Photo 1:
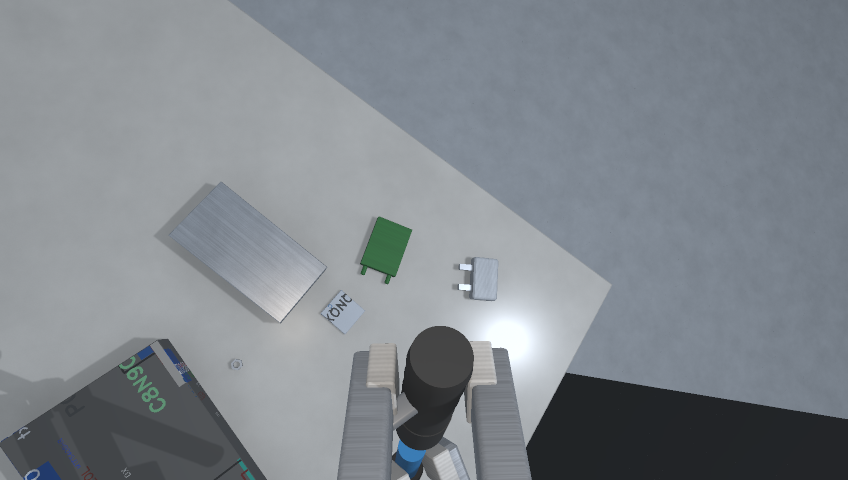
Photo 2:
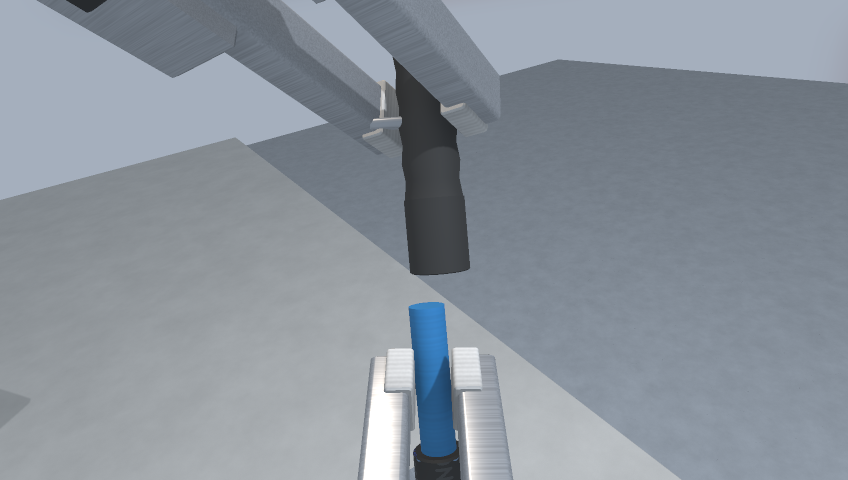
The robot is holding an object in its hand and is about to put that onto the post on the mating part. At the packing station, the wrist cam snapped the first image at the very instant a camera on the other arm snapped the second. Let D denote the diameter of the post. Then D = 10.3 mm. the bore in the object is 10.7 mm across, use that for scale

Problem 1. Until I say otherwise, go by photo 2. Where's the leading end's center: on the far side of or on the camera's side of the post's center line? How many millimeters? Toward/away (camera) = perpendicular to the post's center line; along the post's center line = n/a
3.8 mm to the far side
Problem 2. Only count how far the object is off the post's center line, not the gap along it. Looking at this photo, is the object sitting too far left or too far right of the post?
It's sitting too far right.
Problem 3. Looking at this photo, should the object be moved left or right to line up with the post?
It should be moved left.
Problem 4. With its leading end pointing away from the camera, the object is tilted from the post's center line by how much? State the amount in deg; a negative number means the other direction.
0
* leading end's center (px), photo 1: [420, 424]
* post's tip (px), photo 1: [412, 446]
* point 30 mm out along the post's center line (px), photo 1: [418, 426]
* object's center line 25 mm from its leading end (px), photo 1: [426, 404]
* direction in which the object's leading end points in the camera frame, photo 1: [-0.08, 0.54, 0.84]
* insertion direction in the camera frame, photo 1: [-0.08, 0.54, 0.84]
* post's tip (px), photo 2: [426, 305]
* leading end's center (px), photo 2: [440, 270]
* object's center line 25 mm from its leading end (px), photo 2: [432, 184]
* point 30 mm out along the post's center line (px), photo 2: [417, 200]
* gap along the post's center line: 9.1 mm
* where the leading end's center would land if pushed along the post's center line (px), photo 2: [442, 301]
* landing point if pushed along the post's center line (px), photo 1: [418, 430]
